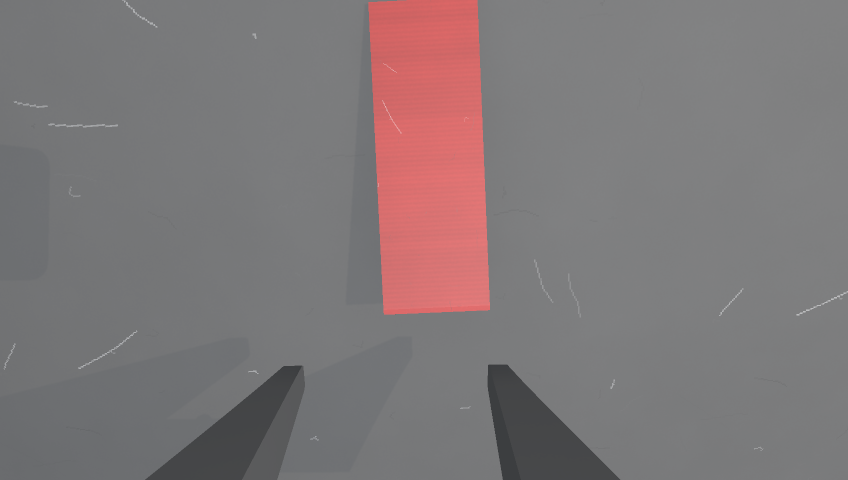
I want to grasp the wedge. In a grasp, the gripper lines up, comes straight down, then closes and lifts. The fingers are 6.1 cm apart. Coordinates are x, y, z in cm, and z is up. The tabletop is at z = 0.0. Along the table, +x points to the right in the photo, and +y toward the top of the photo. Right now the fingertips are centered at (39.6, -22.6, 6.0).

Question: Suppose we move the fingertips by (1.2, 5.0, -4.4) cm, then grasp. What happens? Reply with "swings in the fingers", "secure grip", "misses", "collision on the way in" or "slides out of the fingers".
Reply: secure grip
